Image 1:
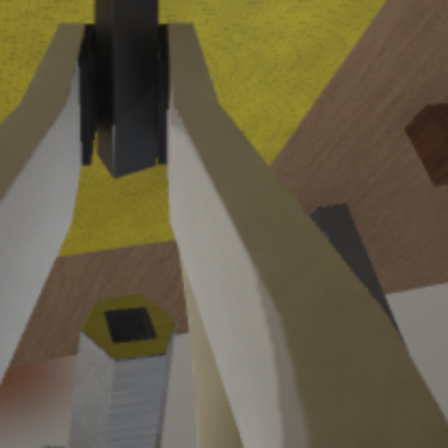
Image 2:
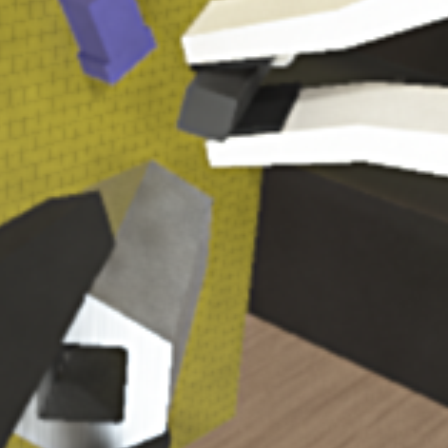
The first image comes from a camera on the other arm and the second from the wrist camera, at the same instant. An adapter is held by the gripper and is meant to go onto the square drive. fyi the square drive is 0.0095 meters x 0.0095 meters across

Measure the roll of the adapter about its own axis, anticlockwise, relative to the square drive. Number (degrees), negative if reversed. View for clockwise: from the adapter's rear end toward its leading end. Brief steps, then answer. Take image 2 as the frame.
Across its leading end, its midline runs from (83, 221) to (209, 231)
Matched to the square drive, that would run from (85, 210) to (207, 243)
So it's rolled about 11° anticlockwise
=> 11

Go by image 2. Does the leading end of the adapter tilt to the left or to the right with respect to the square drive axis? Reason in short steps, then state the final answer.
Leading end at (146, 226)
30 mm back along its center line: (111, 312)
If it were straight, that would be at (74, 338)
The difference has a component of 38.8 px to the right
At about 7.64 px/mm, that's 38.8 / 7.64 = 5.1 mm
Its rear end leans asin(5.1 / 30) = 10° that way, so its leading end points to the left
=> left

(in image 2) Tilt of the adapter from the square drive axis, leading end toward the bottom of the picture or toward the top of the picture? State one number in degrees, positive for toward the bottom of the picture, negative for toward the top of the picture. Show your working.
Leading end at (146, 226)
30 mm back along its center line: (111, 312)
If it were straight, that would be at (74, 338)
The difference has a component of 25.4 px toward the top of the picture
At about 6.71 px/mm, that's 25.4 / 6.71 = 3.8 mm
Its rear end leans asin(3.8 / 30) = 7° that way, so its leading end points toward the bottom of the picture
=> 7

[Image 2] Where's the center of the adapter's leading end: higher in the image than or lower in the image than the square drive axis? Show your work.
Leading end at (146, 226), square drive at (206, 114)
Gap along the axis ≈ 41.0 mm
Pushed straight on, it lands at (216, 118)
Its miss has a component of 3.4 px toward the bottom of the picture
Scale that way ≈ 5.05 px/mm
Offset = 3.4 / 5.05 = 0.7 mm
=> lower

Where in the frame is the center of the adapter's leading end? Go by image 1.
(130, 324)

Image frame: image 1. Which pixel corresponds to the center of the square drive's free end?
(126, 158)

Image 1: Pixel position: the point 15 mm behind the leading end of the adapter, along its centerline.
(122, 387)

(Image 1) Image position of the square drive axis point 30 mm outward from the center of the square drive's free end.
(126, 277)

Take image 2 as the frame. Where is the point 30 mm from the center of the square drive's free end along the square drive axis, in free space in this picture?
(156, 189)

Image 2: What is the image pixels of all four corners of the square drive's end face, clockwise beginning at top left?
(187, 83), (238, 100), (224, 145), (175, 128)

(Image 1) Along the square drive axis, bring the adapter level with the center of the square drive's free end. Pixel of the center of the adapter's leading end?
(130, 164)
